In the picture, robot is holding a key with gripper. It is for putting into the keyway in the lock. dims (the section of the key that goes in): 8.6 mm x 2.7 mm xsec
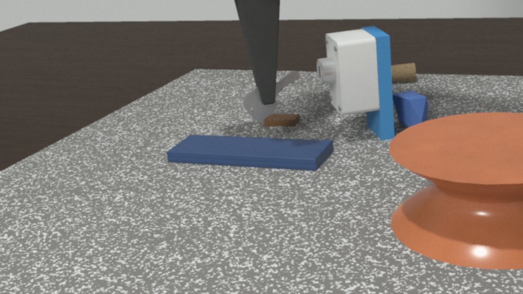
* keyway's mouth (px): [319, 71]
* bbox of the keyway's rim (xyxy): [318, 65, 320, 78]
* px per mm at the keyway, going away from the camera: 0.2
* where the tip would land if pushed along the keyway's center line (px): [319, 69]
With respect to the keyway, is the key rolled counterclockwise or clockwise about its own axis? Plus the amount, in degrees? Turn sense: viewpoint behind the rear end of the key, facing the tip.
Hard to tell from this view: somewhere between 25° clockwise and 17° counterclockwise. A closer look or another angle would help.
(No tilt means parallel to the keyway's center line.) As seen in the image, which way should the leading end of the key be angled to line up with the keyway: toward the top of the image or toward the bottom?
bottom
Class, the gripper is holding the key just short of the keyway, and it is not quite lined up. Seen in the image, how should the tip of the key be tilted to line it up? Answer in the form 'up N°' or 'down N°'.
down 30°
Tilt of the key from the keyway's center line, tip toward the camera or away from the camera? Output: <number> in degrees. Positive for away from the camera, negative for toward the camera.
-5
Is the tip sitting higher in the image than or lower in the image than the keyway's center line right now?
higher
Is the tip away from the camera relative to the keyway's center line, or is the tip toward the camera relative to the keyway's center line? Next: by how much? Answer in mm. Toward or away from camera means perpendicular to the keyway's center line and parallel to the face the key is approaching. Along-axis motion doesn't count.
Can't tell exactly from this view: somewhere between 7.0 mm toward and 10.0 mm away. I'd look again from closer, or from another side.
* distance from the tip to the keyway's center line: 2.7 mm
